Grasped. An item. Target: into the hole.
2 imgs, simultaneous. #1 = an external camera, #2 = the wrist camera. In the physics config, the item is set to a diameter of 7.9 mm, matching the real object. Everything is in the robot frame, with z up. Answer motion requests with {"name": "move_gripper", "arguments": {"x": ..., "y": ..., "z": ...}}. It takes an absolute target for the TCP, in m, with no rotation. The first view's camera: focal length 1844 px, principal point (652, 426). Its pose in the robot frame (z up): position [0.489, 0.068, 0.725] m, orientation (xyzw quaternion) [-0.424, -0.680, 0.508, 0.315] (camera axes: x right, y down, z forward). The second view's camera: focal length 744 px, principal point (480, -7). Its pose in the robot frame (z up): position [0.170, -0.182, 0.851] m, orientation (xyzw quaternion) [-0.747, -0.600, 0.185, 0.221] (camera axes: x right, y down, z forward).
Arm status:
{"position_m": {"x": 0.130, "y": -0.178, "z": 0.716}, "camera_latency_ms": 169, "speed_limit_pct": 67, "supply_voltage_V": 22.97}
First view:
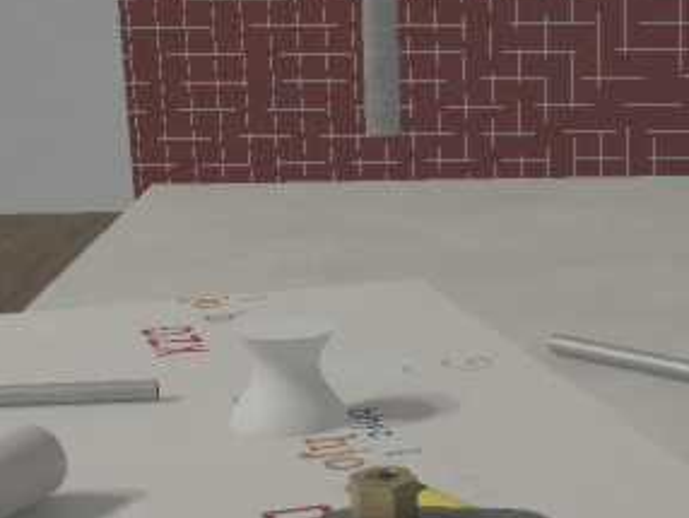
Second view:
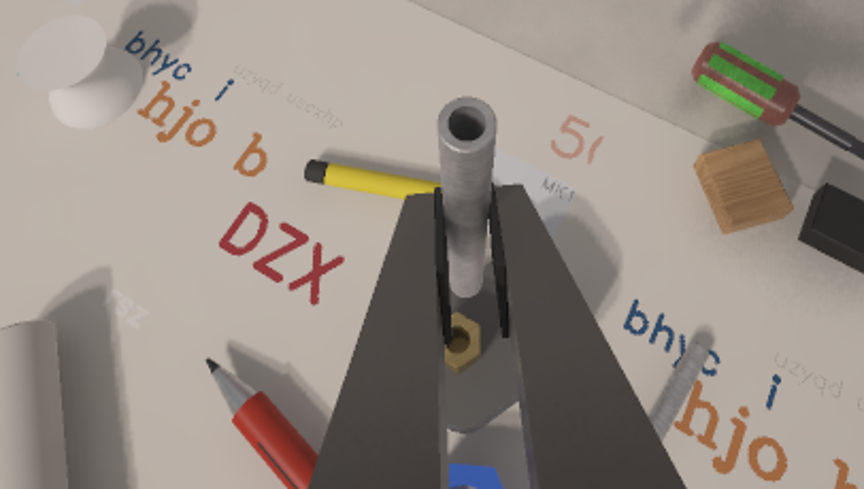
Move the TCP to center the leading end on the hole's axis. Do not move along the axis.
{"name": "move_gripper", "arguments": {"x": 0.129, "y": -0.183, "z": 0.716}}

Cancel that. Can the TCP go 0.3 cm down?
{"name": "move_gripper", "arguments": {"x": 0.130, "y": -0.178, "z": 0.713}}
